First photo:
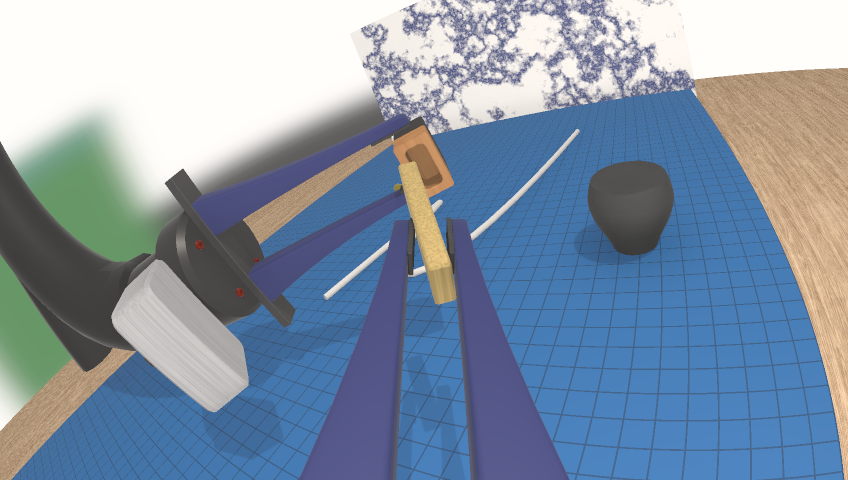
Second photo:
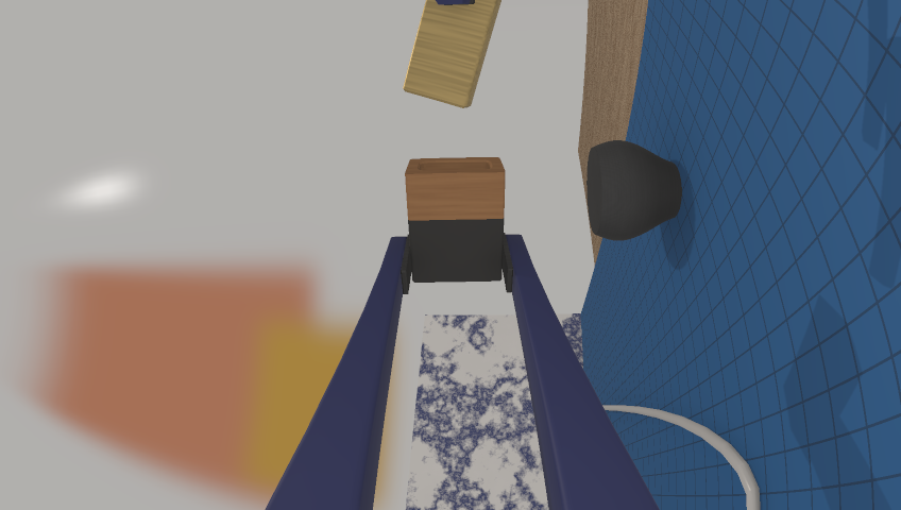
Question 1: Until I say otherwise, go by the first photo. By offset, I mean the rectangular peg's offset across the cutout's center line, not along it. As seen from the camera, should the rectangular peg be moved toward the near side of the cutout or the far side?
far
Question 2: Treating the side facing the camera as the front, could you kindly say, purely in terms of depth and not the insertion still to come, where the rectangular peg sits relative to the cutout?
In front of it
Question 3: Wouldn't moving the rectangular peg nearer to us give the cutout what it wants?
No
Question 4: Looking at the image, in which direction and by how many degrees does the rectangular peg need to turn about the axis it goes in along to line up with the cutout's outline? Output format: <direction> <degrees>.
counterclockwise 17
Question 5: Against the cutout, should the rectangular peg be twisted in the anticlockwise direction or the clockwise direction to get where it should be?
anticlockwise
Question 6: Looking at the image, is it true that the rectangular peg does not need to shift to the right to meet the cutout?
No
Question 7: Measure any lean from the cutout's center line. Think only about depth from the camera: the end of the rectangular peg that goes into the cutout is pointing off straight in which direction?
Toward the camera
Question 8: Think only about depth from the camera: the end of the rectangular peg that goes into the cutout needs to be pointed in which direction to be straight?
Away from the camera
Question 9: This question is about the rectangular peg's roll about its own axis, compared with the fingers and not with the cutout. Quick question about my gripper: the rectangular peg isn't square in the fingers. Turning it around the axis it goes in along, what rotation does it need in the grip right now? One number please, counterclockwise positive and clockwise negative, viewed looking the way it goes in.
-7°
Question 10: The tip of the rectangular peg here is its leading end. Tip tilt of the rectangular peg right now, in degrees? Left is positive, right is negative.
+6°
